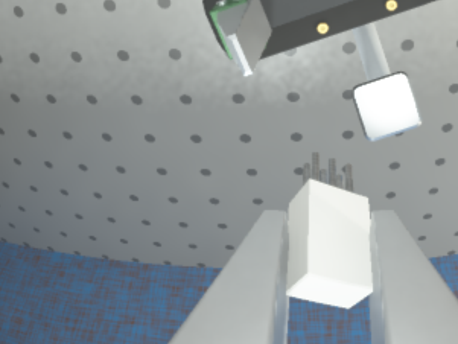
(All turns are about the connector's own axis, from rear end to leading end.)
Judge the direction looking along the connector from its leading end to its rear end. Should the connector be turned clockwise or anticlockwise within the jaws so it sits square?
Clockwise

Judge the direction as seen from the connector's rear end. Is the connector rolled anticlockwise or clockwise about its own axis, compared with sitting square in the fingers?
Clockwise
